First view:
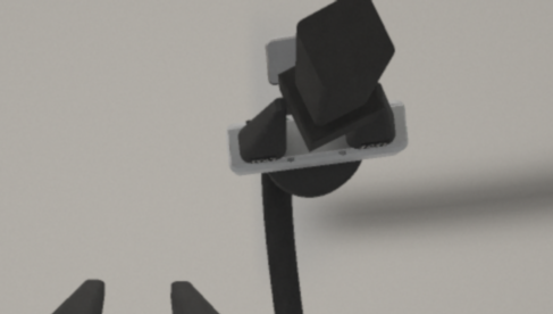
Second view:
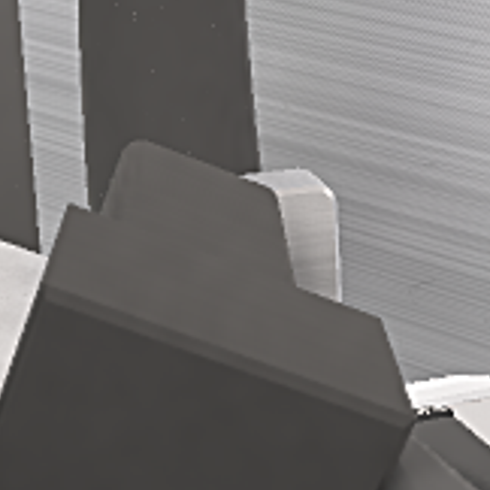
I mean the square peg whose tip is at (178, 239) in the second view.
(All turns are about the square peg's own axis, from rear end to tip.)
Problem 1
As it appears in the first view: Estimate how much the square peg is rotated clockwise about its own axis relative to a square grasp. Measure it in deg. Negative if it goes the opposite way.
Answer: -19
